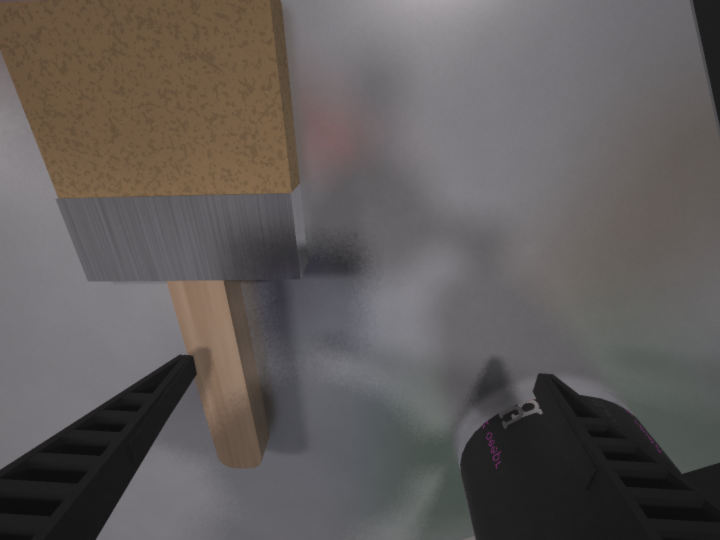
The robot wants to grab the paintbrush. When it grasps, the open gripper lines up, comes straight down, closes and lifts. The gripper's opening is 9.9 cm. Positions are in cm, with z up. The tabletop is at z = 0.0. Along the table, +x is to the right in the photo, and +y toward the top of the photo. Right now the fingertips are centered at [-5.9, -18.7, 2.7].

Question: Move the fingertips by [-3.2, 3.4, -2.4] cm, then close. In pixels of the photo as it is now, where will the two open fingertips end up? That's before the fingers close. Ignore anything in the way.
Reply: [110, 225] and [423, 238]

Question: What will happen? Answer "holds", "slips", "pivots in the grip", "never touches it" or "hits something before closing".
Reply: hits something before closing
